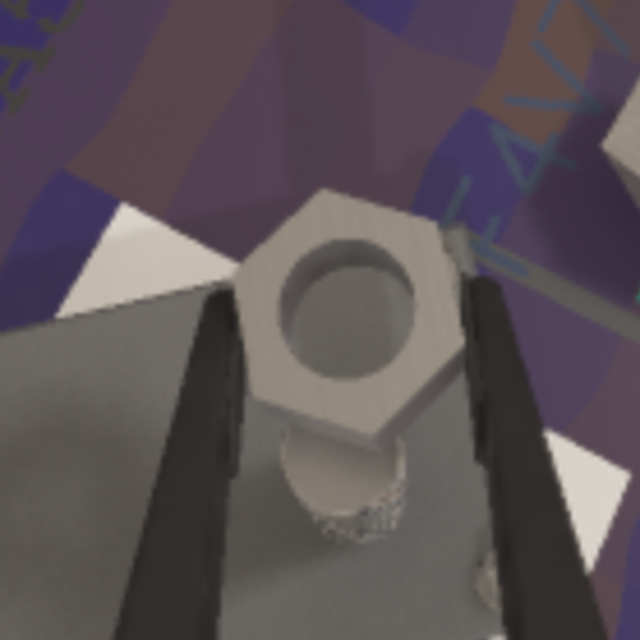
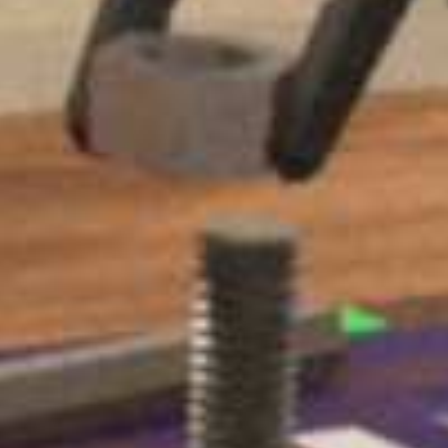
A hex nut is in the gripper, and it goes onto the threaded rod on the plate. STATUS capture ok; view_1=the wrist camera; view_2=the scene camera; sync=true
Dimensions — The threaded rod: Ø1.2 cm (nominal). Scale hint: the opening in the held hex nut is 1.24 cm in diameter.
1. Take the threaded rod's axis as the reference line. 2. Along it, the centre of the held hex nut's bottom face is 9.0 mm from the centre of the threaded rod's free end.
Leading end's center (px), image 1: x=356, y=332
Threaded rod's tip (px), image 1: x=341, y=450
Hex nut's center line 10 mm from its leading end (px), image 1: x=346, y=308
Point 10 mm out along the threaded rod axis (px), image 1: x=336, y=437
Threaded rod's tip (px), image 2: x=249, y=225
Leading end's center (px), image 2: x=193, y=153
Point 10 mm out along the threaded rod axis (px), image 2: x=253, y=131
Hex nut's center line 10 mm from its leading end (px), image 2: x=198, y=57
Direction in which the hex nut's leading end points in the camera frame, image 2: [-0.07, 0.89, 0.45]
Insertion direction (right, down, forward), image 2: [-0.04, 0.92, 0.40]
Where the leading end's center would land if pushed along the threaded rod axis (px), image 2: x=190, y=239
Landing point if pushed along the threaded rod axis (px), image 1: x=360, y=348

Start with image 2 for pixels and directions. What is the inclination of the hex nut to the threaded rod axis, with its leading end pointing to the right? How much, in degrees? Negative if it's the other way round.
-1

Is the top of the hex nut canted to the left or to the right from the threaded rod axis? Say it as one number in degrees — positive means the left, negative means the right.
-1

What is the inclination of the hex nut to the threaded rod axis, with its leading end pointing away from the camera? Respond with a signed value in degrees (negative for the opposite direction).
3

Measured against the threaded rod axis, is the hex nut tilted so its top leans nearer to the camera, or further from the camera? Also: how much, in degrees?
Nearer, 3°

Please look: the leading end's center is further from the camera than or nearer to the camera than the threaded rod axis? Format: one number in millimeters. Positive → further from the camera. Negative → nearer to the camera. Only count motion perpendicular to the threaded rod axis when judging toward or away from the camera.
-7.3

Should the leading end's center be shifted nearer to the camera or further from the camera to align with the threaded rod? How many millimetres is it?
Further, 7.3 mm

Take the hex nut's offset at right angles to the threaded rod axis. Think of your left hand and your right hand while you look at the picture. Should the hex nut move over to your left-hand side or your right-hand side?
It should move over to the right-hand side.

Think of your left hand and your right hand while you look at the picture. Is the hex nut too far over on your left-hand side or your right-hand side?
It's too far over on the left-hand side.

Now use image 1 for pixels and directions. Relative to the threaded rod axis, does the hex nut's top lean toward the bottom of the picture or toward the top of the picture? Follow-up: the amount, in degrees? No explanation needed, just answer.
Up, 2°

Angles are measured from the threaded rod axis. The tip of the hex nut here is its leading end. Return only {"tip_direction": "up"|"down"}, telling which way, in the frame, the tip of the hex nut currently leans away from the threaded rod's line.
{"tip_direction": "down"}
